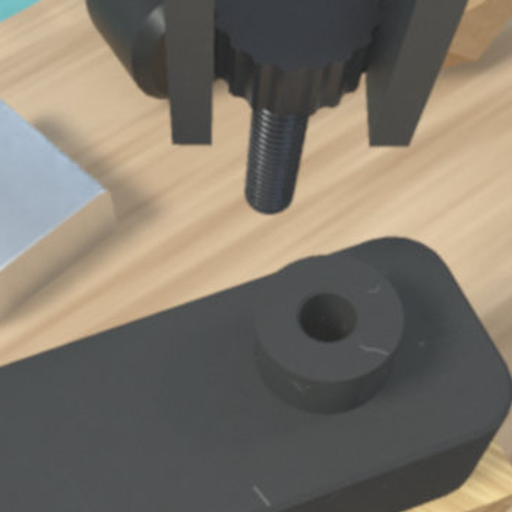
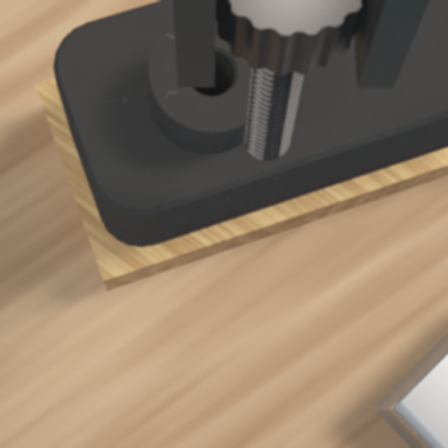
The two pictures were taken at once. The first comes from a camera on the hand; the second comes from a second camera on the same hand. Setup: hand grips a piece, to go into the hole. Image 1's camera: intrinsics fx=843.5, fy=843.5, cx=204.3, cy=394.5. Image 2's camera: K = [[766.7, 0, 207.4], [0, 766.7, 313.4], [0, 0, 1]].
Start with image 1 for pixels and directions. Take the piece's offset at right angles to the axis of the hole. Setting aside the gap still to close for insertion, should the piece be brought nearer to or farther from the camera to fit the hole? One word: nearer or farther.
nearer
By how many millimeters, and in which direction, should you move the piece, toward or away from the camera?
11.9 mm toward the camera
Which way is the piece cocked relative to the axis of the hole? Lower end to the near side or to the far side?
far side
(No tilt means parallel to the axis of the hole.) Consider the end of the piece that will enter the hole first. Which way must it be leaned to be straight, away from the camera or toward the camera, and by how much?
Toward the camera, 9°
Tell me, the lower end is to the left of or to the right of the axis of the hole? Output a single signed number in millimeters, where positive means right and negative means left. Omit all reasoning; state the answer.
-7.7
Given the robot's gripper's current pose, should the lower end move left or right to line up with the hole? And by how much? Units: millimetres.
right, 7.7 mm
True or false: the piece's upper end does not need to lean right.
true
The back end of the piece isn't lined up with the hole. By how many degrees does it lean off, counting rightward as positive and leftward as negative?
+5°
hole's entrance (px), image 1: (328, 315)
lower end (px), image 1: (268, 193)
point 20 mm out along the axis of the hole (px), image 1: (341, 207)
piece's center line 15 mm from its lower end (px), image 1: (280, 116)
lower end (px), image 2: (266, 141)
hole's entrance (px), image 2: (211, 72)
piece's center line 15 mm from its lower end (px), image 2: (277, 73)
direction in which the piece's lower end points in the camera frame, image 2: [0.00, 0.29, 0.96]
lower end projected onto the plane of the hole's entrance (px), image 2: (259, 160)
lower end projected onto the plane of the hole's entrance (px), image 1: (268, 231)
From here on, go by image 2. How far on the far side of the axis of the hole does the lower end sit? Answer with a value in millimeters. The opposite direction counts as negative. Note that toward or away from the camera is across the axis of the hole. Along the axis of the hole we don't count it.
-10.4
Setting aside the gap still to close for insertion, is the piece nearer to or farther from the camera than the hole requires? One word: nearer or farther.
nearer
